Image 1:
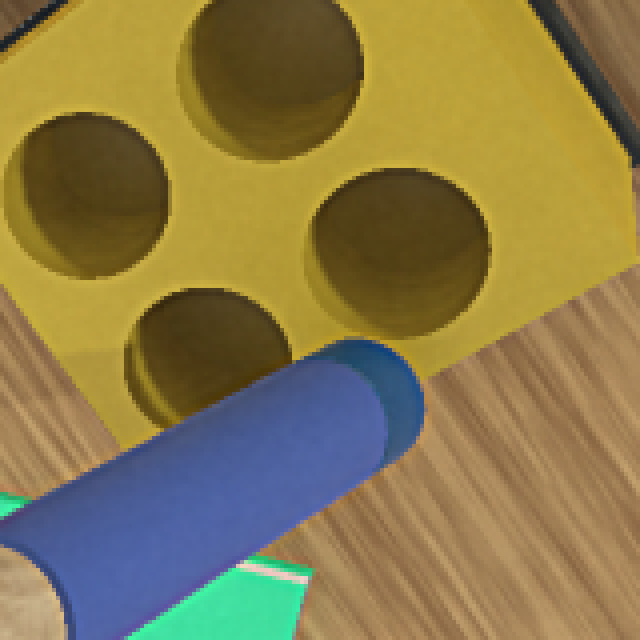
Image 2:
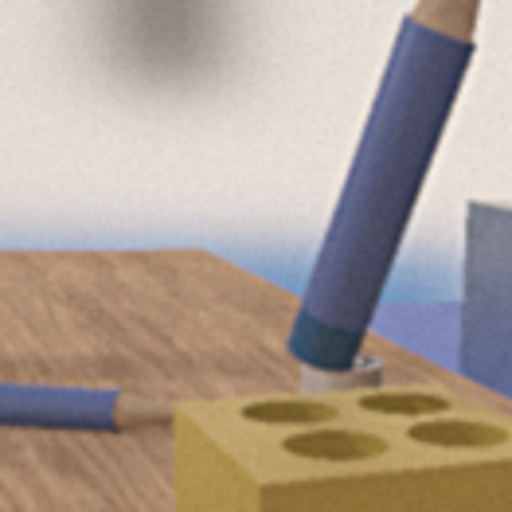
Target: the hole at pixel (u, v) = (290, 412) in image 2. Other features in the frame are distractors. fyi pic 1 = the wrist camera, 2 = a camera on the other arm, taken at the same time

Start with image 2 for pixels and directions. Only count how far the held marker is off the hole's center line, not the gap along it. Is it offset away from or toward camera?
Away
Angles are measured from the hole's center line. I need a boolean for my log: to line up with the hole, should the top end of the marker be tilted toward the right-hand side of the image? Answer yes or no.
no
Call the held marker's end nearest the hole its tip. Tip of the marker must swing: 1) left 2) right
2
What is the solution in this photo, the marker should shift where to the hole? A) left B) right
A
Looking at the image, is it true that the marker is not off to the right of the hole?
No
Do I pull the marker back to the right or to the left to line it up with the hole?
left
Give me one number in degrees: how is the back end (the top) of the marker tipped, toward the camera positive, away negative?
+10°
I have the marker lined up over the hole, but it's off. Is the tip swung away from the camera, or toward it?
Away from the camera.
